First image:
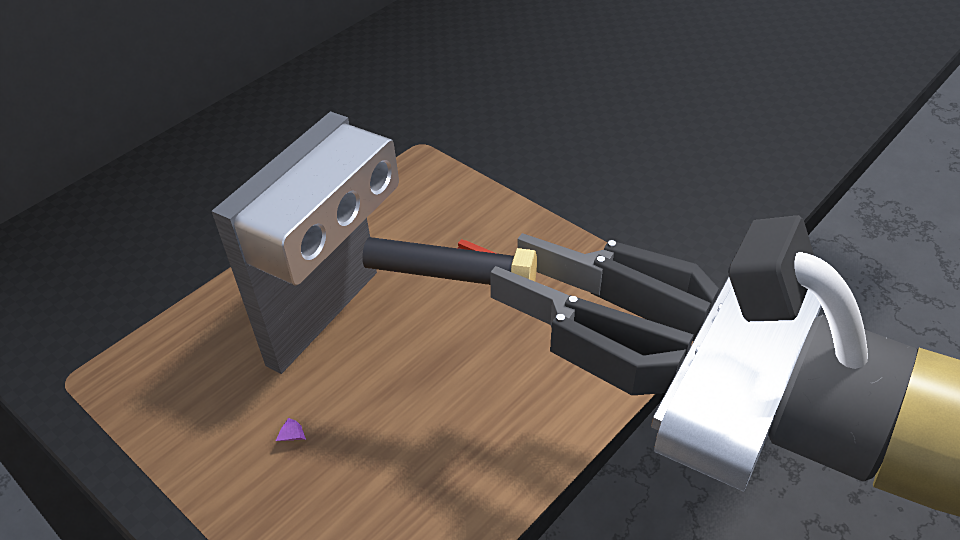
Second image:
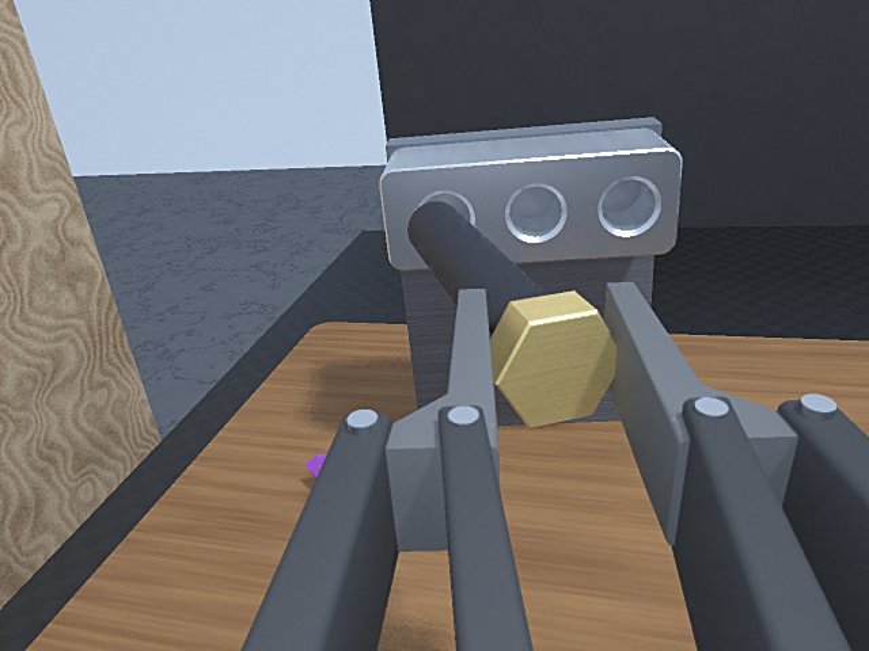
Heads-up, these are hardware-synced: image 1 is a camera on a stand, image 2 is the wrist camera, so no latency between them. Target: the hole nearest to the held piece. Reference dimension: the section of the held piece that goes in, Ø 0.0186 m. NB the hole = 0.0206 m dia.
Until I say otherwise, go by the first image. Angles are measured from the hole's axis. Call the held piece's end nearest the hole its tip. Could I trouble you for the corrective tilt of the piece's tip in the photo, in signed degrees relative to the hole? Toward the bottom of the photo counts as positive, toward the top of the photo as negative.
-14°
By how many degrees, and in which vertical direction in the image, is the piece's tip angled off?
14° down
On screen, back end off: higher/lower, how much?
Higher, 14°
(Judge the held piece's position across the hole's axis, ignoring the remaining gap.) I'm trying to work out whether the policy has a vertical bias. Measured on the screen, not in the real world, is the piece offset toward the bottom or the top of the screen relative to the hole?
Top
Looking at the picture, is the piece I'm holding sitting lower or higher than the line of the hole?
higher
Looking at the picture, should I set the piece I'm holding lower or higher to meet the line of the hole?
lower
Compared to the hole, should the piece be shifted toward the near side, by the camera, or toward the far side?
Toward the far side, 9.5 mm.
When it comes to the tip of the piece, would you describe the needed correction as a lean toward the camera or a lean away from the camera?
Away
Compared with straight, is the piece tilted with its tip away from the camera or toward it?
It's tilted with its tip toward the camera.
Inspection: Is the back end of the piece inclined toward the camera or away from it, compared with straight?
The back end is inclined 11° away from the camera.
